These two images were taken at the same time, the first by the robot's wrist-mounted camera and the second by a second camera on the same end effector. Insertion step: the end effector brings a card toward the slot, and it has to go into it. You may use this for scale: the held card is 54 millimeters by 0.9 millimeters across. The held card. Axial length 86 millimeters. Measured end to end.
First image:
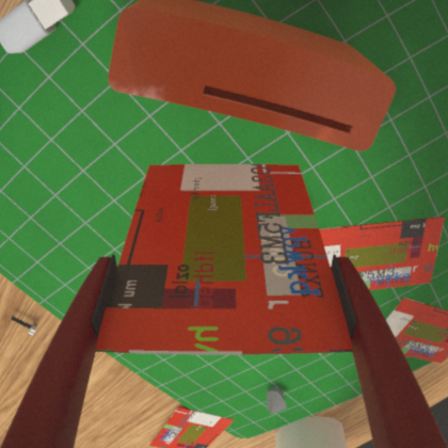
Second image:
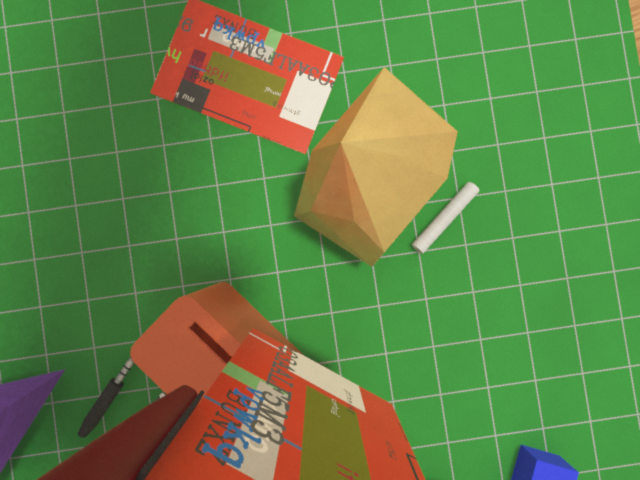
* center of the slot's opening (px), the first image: (280, 109)
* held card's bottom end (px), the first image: (224, 164)
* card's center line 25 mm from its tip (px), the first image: (224, 200)
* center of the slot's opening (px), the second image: (247, 378)
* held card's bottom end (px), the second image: (321, 366)
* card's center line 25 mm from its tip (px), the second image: (322, 398)
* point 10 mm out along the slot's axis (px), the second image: (241, 389)
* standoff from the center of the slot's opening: 8 mm
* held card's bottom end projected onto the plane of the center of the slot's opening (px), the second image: (321, 360)
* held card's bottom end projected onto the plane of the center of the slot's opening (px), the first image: (223, 155)
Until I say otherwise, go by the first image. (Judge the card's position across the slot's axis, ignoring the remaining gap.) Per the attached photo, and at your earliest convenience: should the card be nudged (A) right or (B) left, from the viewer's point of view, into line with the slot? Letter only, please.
A
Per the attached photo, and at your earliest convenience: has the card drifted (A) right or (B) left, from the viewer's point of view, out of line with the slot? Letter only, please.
B
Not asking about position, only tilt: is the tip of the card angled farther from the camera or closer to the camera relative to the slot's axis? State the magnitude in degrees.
1° farther
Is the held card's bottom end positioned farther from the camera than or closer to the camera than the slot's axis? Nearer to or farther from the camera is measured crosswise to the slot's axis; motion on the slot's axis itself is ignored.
farther
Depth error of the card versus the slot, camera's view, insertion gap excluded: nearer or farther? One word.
farther
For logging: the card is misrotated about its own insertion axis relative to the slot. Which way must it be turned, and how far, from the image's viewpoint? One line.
clockwise 15 degrees
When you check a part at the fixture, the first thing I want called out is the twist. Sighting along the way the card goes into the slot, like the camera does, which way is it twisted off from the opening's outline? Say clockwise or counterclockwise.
counterclockwise
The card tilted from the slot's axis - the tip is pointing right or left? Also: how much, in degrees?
0°
